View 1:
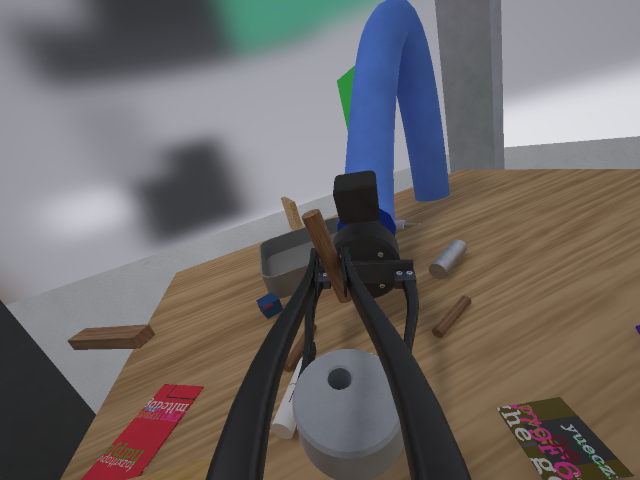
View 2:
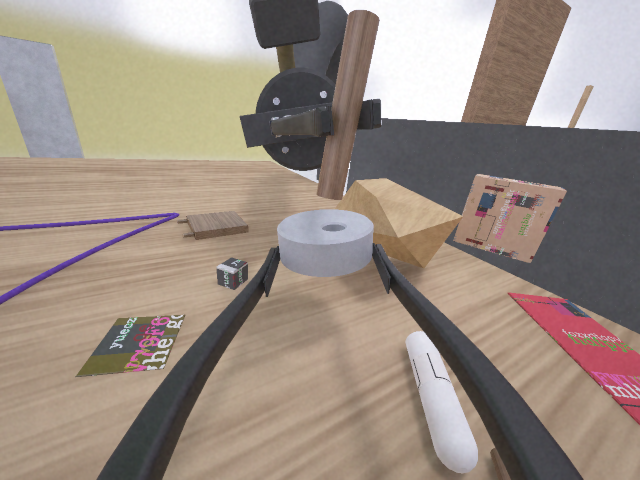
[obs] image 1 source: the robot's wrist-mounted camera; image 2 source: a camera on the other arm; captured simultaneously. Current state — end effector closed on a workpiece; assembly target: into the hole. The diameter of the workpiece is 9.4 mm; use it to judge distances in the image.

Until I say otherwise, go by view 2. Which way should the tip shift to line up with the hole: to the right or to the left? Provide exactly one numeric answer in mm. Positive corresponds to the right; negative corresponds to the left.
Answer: 2
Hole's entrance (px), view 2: (333, 226)
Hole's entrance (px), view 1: (339, 377)
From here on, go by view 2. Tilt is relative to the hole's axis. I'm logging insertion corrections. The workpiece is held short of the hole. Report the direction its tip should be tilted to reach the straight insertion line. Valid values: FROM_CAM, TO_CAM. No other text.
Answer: FROM_CAM
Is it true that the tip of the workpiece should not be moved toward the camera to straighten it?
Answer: Yes
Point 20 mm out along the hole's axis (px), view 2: (332, 186)
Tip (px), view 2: (329, 196)
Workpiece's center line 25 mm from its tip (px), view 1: (330, 260)
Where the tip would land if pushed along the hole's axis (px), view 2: (330, 254)
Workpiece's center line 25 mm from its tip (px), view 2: (343, 120)
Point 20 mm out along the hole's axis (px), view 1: (334, 346)
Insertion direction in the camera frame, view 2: [0.04, 0.92, 0.40]
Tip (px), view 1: (346, 297)
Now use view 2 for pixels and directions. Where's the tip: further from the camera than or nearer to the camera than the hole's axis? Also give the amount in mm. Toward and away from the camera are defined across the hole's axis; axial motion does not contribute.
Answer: Nearer, 32 mm
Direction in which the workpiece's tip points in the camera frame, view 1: [0.36, 0.84, 0.40]
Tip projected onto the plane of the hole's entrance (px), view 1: (350, 329)
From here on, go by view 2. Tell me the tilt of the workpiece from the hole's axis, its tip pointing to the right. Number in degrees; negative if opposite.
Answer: -12
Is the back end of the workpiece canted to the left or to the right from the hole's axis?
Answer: Right
